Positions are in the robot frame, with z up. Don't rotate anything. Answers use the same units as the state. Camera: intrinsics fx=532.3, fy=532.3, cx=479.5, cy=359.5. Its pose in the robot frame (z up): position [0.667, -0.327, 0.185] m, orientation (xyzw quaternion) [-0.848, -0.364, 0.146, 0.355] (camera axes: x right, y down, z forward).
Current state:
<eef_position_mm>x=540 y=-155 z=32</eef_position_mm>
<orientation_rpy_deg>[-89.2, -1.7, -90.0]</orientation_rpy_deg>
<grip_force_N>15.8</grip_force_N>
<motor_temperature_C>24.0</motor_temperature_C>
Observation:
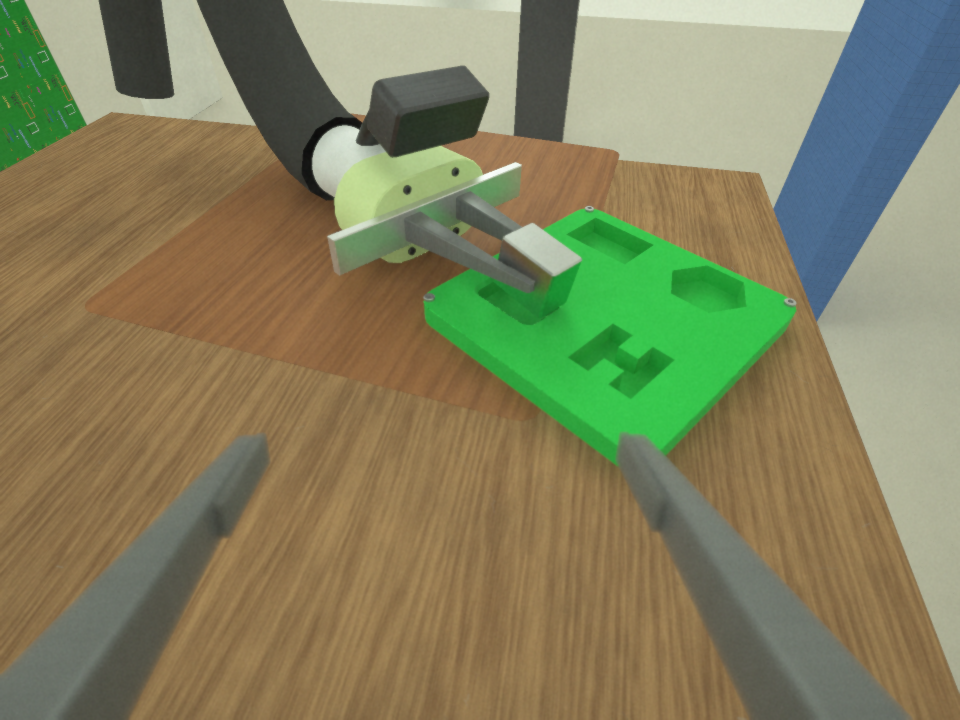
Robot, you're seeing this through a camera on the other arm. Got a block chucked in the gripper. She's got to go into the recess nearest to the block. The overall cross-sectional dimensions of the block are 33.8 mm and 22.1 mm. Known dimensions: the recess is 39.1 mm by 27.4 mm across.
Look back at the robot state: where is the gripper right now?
x=540 y=-155 z=32

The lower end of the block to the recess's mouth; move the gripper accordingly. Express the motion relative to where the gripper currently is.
x=-6 y=0 z=-5

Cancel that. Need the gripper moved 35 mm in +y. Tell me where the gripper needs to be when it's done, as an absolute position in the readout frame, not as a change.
x=540 y=-120 z=32
